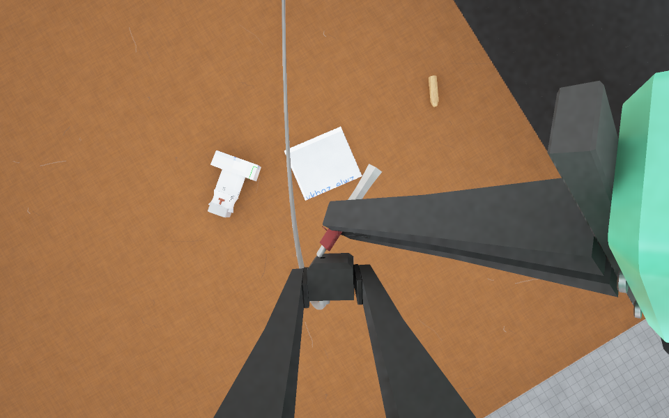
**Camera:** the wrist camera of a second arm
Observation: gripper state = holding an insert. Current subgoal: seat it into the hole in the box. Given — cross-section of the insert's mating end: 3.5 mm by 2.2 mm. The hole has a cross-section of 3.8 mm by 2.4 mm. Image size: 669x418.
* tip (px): (318, 256)
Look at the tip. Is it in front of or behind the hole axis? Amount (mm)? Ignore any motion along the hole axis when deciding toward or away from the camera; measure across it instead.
Hard to tell from this view: somewhere between 9 mm in front and 3 mm behind. A closer look or another angle would help.
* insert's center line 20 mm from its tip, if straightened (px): (316, 214)
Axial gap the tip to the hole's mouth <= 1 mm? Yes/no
yes
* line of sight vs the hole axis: 80°
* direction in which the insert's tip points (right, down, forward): [-0.54, 0.84, 0.07]
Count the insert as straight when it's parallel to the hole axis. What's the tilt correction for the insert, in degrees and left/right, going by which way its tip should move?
35° right
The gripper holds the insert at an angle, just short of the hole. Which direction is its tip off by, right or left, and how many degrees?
Left, 35 degrees
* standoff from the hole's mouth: 1 mm
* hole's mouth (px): (322, 257)
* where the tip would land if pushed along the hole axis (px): (318, 257)
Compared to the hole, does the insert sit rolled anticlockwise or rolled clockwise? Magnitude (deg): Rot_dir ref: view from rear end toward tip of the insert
Can't tell exactly from this view: probably between 30° anticlockwise and 93° anticlockwise. I'd look again from closer, or from another side.
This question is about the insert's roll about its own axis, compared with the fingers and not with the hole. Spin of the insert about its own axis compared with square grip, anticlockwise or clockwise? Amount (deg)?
Hard to tell from this view: probably between 26° clockwise and 37° anticlockwise. A closer look or another angle would help.
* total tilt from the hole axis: 35°
